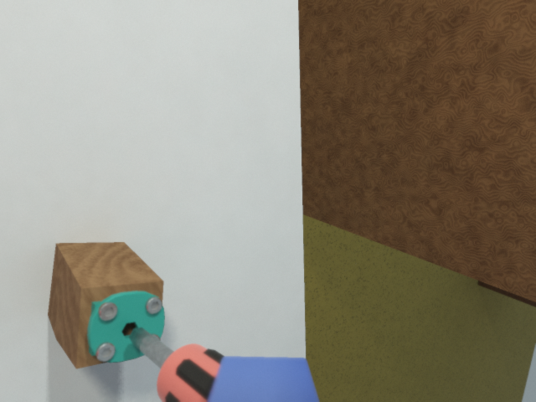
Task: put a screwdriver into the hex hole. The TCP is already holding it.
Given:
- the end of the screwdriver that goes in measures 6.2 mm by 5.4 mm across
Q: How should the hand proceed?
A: Swing the screwdriver's tail end 2 degrees left and 3 degrees up in the image, pivoting on its tip. Then push it straight in.
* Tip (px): x=136, y=334
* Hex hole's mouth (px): x=130, y=330
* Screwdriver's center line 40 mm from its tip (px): x=193, y=381
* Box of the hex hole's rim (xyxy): [122, 322, 138, 338]
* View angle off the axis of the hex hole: 27 degrees
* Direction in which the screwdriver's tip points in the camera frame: [-0.67, -0.06, 0.74]
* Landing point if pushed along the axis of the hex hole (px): x=130, y=330
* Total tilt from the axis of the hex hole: 4 degrees
